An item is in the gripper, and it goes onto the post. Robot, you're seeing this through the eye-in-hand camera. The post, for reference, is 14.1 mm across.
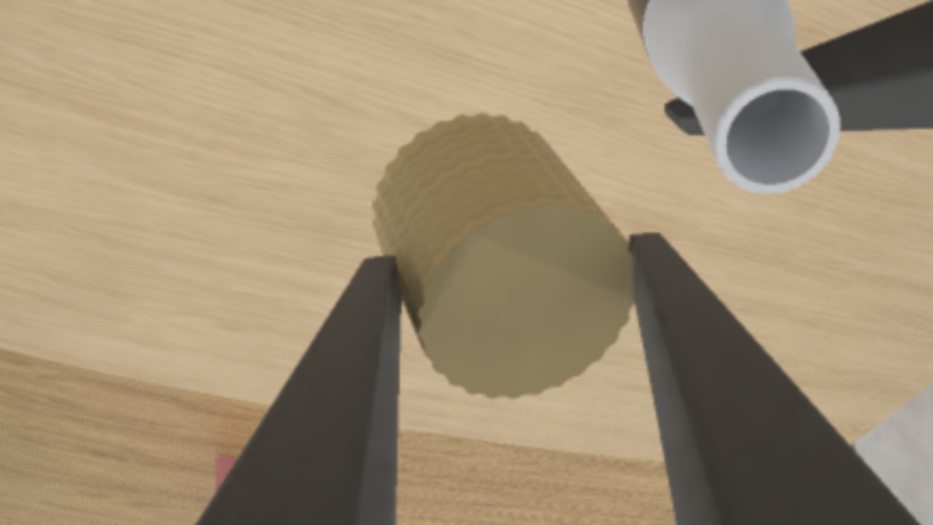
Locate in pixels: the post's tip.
[778, 138]
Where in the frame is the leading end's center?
[469, 203]
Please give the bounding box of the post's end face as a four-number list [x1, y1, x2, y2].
[714, 78, 840, 194]
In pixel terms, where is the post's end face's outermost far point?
[788, 191]
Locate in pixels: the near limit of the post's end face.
[767, 81]
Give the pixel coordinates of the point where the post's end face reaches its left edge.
[715, 156]
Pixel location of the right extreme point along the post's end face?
[840, 119]
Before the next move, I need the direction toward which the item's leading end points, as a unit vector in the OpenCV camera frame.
[-0.27, -0.35, 0.90]
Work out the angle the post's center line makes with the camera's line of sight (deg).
33°
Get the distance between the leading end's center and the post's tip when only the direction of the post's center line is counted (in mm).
2.9 mm
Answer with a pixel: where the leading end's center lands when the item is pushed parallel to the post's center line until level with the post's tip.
[468, 189]
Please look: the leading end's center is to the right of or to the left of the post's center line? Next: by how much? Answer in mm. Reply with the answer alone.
Left, 32.9 mm
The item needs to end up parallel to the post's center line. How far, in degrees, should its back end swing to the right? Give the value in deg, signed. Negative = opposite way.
-16
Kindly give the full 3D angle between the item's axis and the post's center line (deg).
16°
